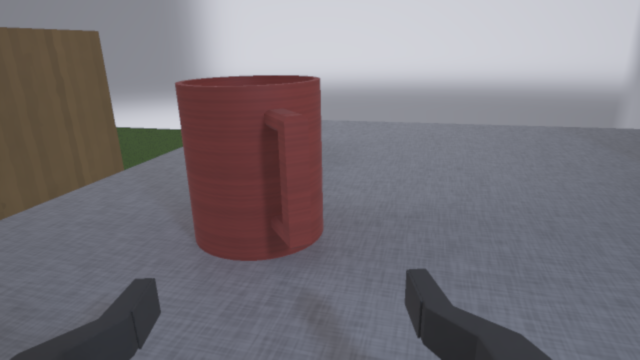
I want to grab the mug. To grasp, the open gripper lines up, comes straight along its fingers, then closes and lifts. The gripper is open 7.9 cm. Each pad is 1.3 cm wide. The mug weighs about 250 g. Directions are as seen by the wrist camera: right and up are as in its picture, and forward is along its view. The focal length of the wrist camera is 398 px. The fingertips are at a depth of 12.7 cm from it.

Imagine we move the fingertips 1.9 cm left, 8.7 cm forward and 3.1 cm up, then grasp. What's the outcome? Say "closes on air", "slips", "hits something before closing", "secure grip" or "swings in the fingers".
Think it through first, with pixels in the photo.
Open fingertips: [189, 190] and [335, 186]
Their height above the table: 4.4 cm
Way in: clear.
The fingers overlap it by 2.4 cm from their tips.
Width at the pads: 1.0 cm
Once gripped, the pads press on it about 5° from head-on.
Weight: about 250 g
Center of mass: [259, 172]
The pads can hold that.
Answer: secure grip

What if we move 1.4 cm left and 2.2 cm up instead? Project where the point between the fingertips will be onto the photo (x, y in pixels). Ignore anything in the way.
[238, 222]

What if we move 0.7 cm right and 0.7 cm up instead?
[303, 269]

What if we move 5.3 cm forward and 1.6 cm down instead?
[293, 294]

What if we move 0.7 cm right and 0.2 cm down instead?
[304, 298]

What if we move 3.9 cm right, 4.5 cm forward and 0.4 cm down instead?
[383, 270]

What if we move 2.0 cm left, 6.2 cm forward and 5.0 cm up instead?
[253, 148]
